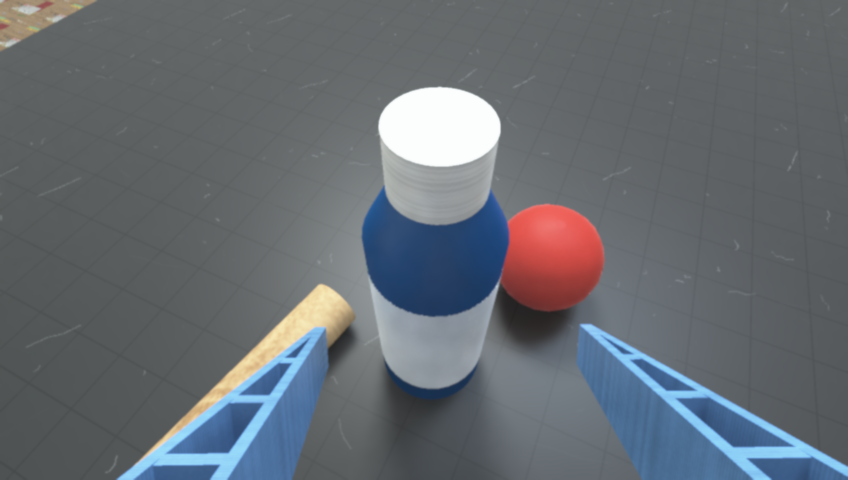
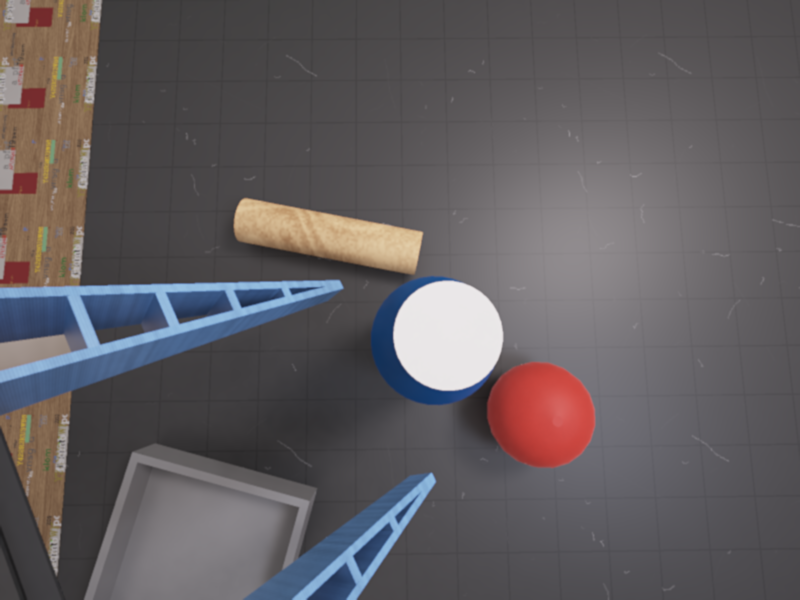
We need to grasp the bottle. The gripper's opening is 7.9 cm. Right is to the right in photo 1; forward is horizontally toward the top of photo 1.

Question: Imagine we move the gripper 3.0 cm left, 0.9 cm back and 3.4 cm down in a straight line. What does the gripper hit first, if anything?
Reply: Nothing
